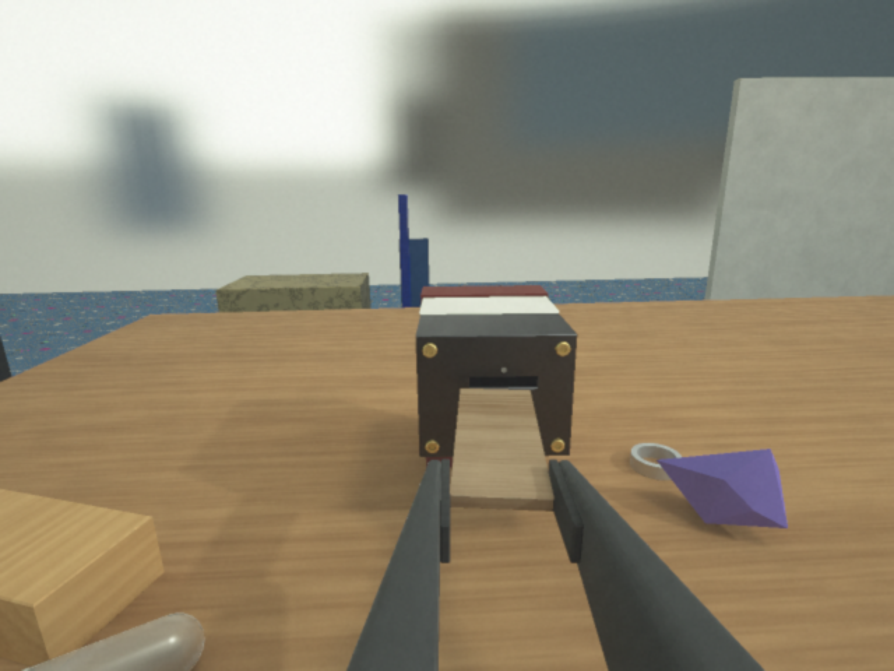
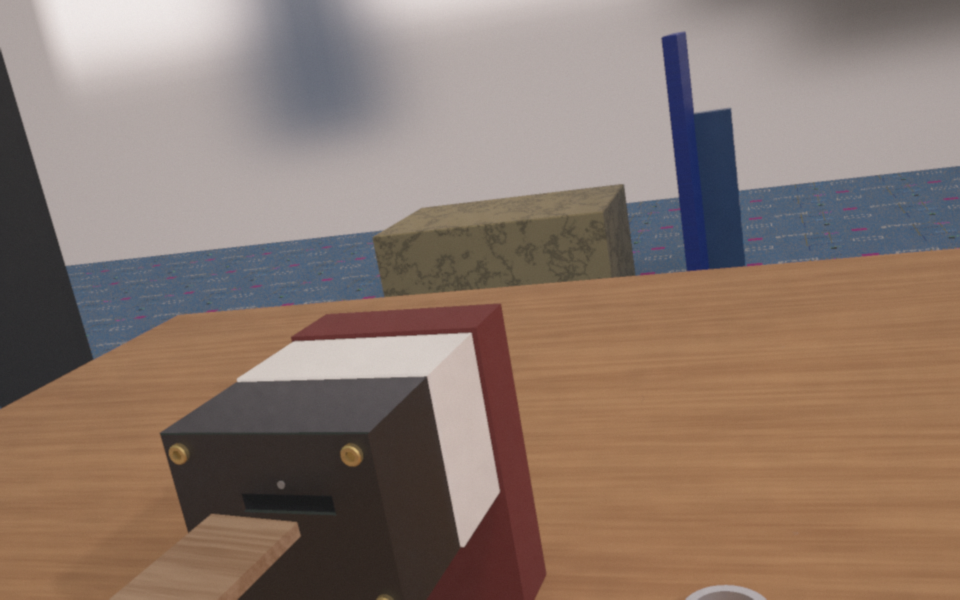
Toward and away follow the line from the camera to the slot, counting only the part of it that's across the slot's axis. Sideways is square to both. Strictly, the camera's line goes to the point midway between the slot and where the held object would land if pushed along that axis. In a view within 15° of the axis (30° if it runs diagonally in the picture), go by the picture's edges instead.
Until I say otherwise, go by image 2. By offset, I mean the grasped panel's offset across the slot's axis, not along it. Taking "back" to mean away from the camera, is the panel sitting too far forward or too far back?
too far back
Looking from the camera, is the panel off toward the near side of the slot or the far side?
Far side
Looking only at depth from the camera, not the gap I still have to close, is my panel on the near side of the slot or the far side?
It's on the far side.
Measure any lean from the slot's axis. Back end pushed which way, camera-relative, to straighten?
Toward the camera.
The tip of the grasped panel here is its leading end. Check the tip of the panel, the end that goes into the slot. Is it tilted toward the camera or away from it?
Toward the camera
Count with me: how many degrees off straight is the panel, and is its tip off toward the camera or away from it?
4 degrees, toward the camera.
